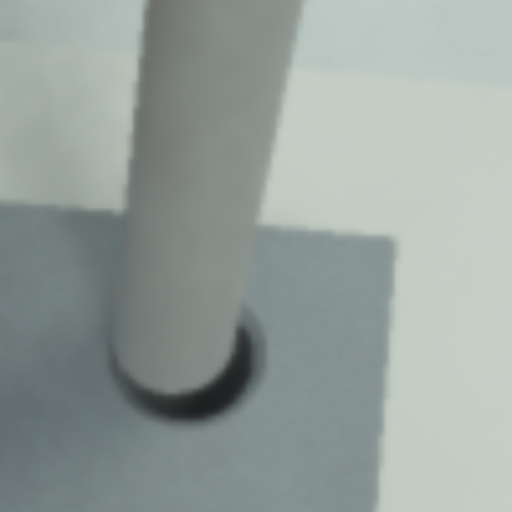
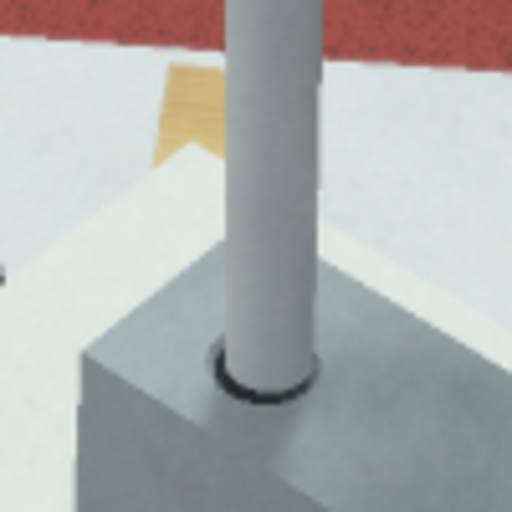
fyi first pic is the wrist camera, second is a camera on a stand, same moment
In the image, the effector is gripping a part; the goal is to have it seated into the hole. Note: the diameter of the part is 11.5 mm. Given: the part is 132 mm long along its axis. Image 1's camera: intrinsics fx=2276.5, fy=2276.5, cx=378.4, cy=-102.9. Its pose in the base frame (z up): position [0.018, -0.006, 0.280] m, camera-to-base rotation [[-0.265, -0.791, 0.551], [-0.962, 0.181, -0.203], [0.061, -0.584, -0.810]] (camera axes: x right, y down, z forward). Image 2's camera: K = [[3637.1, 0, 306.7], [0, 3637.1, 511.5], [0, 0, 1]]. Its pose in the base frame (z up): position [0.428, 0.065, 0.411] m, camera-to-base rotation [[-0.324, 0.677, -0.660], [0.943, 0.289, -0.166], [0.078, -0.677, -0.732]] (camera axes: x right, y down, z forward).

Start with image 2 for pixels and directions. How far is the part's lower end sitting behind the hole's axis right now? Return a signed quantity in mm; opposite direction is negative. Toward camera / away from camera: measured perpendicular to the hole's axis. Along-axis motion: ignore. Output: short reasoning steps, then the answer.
Image 2: tip at (269, 361), hole at (263, 364)
Image 1: tip at (172, 335), hole at (188, 354)
Let g be the gap along the axis, d the offset away from image 2's camera, and s the offset to the right in image 2
s ≈ 0.9 mm
In image 2 it looks 0.4 mm out along the axis: 0.71 g + 0.71 d = 0.4
In image 1 it looks 1.7 mm out along the axis: 0.41 g - 0.81 d - 0.41 s = 1.7
Solving: g = 2.1 mm, d = -1.5 mm
Answer: -1.5
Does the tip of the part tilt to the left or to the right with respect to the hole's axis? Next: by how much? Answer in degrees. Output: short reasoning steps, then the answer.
Tip at (269, 361)
50 mm back along its center line: (273, 49)
If it were straight, that would be at (299, 63)
The difference has a component of 27.1 px to the left
At about 8.43 px/mm, that's 27.1 / 8.43 = 3.2 mm
Its top leans asin(3.2 / 50) = 4° that way, so its tip points to the right
Answer: 4 deg right
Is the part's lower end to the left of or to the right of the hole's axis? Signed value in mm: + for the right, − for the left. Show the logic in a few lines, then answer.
Tip at (269, 361), hole at (263, 364)
Gap along the axis ≈ 2.1 mm
Pushed straight in, it lands at (268, 372)
Its miss has a component of 6.6 px to the right
Scale that way ≈ 7.75 px/mm
Offset = 6.6 / 7.75 = 0.9 mm
Answer: 0.9
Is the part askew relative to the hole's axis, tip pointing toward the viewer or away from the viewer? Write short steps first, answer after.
If it were straight, the part would be seen about 45° from end-on
It's seen about 48° from end-on
Its top leans 48 - 45 = 3° away from the viewer, so its tip points toward the viewer
Answer: Toward
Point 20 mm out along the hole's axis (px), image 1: (186, 257)
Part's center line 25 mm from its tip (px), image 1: (191, 212)
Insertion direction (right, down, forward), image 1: [-0.06, 0.58, 0.81]
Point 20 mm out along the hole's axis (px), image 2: (274, 251)
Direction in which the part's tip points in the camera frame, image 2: [-0.02, 0.71, 0.70]
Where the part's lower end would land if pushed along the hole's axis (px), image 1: (173, 345)
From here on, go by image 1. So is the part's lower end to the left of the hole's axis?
Yes
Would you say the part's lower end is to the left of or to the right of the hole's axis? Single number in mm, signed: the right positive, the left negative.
-1.4
